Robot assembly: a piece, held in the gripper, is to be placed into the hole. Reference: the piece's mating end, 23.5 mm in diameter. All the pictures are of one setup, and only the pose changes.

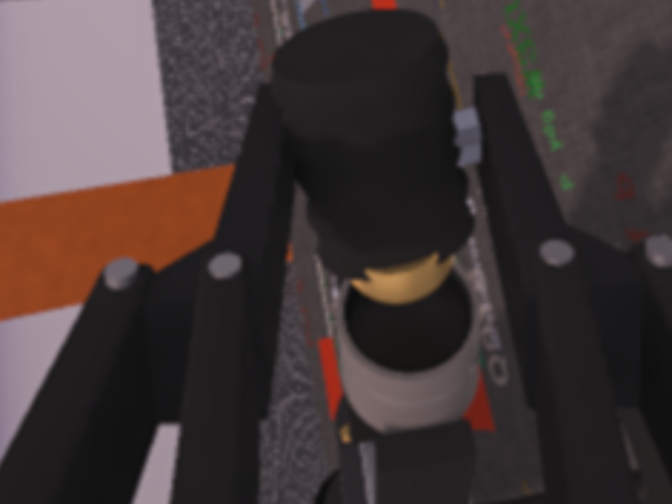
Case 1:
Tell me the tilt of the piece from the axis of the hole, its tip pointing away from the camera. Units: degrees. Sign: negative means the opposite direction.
-2

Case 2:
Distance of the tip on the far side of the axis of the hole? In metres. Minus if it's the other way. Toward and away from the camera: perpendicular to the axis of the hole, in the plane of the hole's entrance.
0.0030

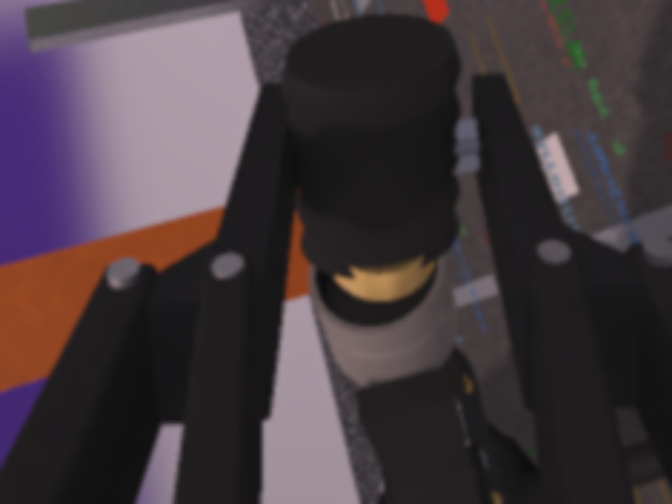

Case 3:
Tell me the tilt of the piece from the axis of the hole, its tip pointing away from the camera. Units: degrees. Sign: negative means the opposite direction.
2

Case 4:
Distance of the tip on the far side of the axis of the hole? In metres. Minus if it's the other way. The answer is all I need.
-0.0067

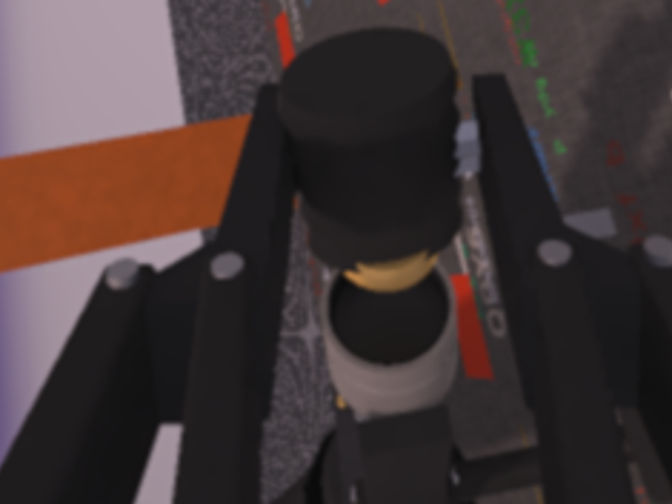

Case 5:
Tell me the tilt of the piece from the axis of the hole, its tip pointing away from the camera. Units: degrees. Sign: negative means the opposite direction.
4

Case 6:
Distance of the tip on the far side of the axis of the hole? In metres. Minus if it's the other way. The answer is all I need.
0.0012

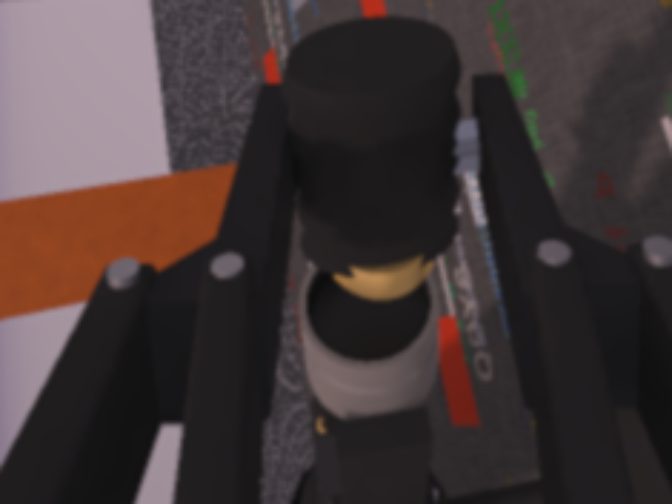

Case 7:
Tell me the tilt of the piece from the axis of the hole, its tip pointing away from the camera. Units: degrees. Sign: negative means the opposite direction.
1

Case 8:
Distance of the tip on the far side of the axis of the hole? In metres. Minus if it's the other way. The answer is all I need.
-0.0006

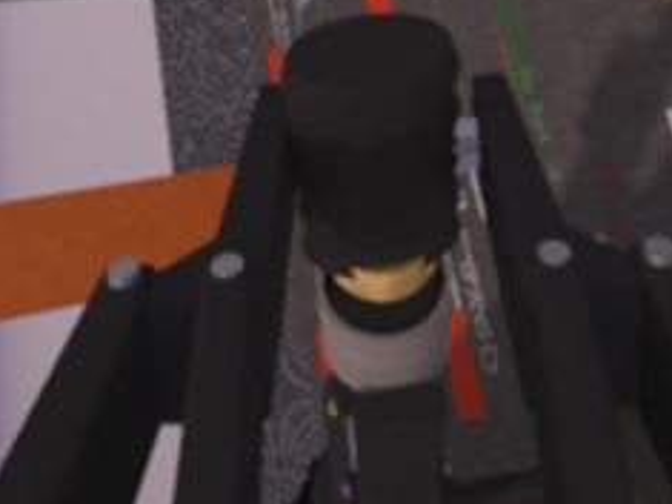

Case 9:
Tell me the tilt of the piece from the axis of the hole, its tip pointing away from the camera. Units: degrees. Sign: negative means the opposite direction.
0

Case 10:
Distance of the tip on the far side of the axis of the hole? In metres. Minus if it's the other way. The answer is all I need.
-0.0076

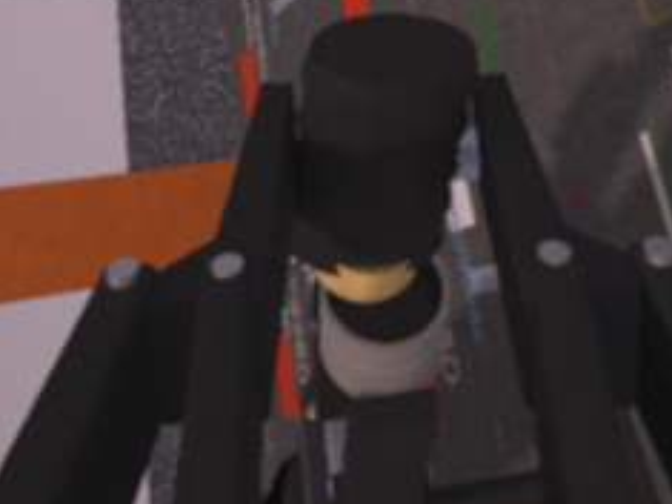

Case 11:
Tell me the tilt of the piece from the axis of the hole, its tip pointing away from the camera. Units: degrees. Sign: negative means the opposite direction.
-1

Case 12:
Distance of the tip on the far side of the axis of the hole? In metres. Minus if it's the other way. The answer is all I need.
-0.0127

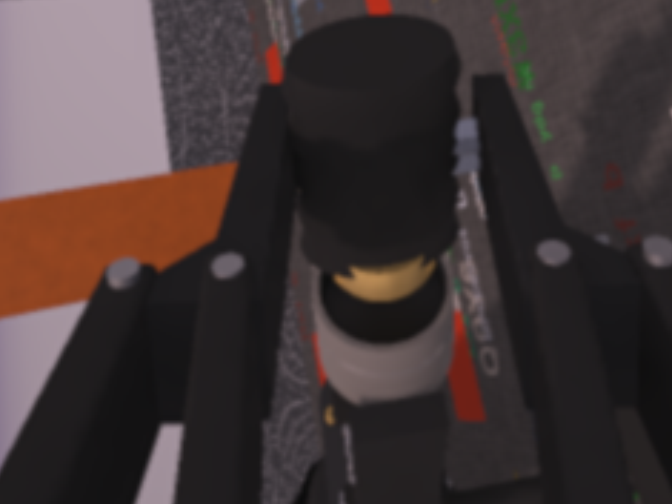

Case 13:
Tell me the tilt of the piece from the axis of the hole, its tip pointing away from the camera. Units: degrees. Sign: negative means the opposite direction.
0

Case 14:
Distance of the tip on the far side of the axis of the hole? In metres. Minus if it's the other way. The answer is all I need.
0.0000
